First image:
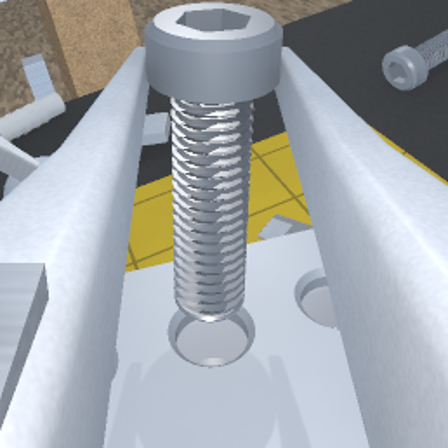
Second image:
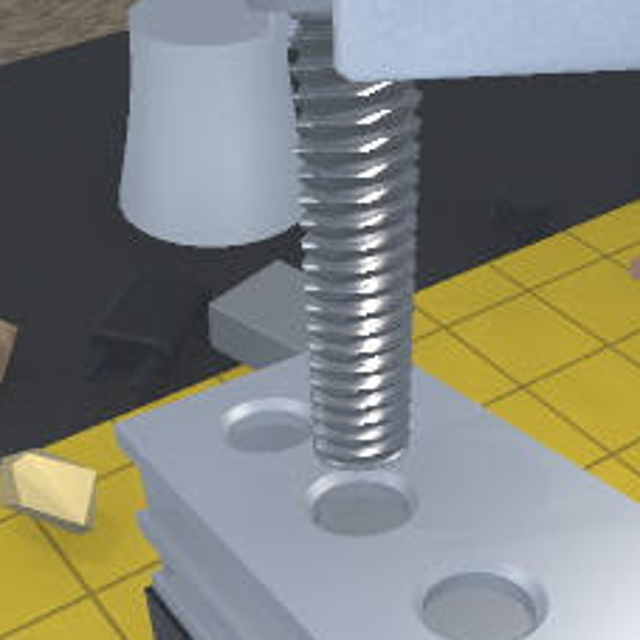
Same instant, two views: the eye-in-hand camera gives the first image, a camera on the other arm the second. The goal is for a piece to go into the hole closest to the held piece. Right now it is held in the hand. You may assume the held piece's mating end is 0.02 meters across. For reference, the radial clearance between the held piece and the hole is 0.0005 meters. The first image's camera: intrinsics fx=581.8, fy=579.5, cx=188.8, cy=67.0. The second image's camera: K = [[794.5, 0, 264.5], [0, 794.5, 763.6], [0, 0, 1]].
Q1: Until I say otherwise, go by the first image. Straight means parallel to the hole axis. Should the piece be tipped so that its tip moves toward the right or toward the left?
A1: Its tip should move toward the right.

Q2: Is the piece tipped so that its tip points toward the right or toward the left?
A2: Its tip points toward the left.

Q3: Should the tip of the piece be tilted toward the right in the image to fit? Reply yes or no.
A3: yes
